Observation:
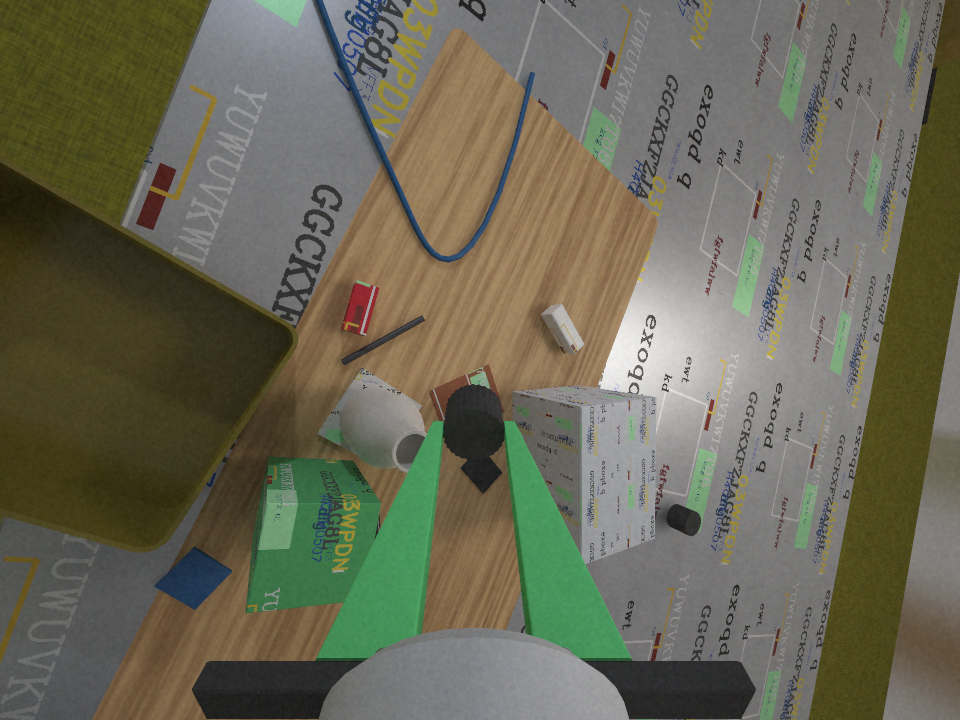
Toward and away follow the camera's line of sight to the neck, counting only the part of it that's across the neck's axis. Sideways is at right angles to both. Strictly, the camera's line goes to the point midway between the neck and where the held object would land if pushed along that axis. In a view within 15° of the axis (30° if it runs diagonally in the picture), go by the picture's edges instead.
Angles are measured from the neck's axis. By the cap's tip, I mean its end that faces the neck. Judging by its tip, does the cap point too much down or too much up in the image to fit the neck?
up
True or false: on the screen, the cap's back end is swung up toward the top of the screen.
False
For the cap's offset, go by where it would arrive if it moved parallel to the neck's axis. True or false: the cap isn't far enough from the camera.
False
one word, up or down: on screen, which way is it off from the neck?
up
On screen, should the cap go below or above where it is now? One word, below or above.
below
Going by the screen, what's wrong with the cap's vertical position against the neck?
It's high
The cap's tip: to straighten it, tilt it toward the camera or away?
Toward, by 11°.
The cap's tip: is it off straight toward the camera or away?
Away, by 11°.
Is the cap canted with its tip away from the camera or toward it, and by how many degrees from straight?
Tip away from the camera, 11°
